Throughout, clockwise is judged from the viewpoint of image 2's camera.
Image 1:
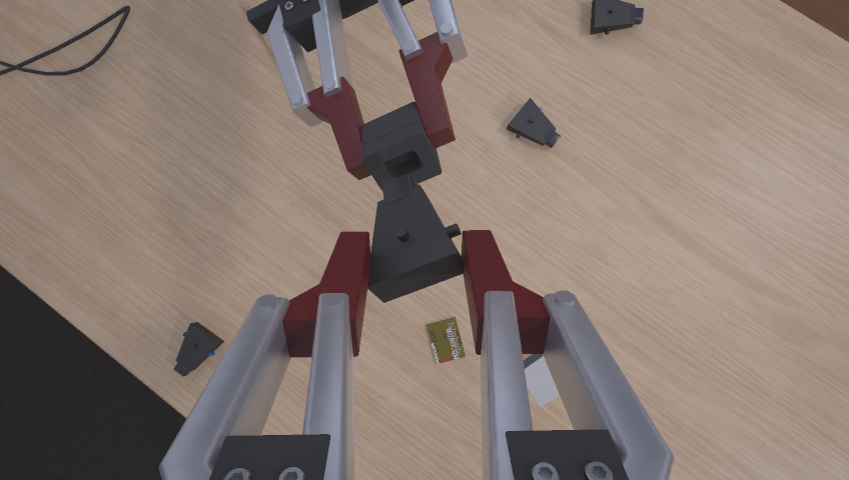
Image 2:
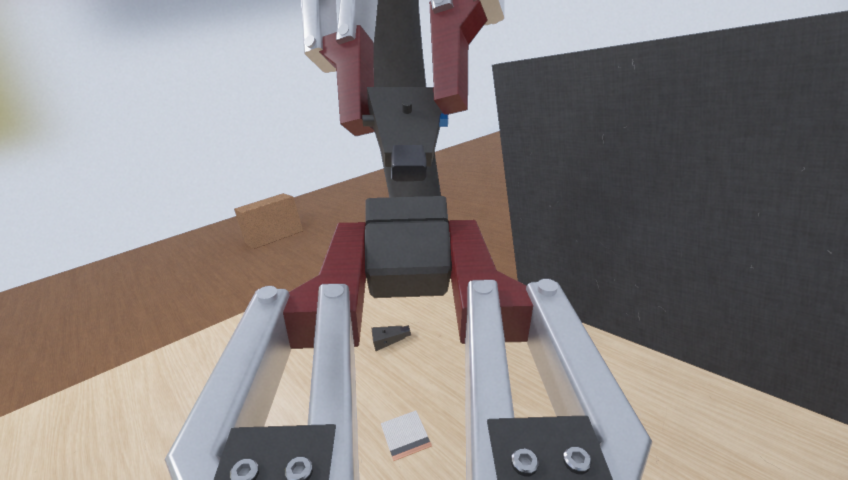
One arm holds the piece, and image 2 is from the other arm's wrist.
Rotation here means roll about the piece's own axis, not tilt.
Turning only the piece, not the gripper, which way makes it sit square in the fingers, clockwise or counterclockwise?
Counterclockwise
